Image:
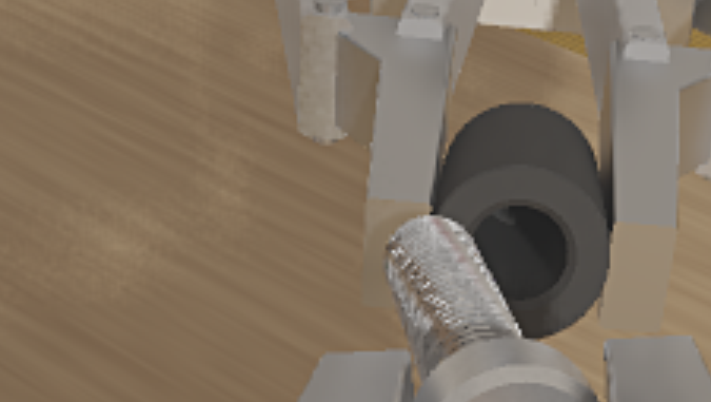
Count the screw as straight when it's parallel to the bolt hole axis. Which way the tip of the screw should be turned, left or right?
It should be turned to the right.

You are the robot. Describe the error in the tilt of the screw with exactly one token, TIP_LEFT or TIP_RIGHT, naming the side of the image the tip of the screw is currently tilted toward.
TIP_LEFT

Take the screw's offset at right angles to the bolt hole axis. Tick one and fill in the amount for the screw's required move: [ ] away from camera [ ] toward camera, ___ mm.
Away from camera, 2.0 mm

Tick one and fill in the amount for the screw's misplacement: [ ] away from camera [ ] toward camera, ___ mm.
Toward camera, 2.0 mm

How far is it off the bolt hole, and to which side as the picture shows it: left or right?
11.5 mm to the left
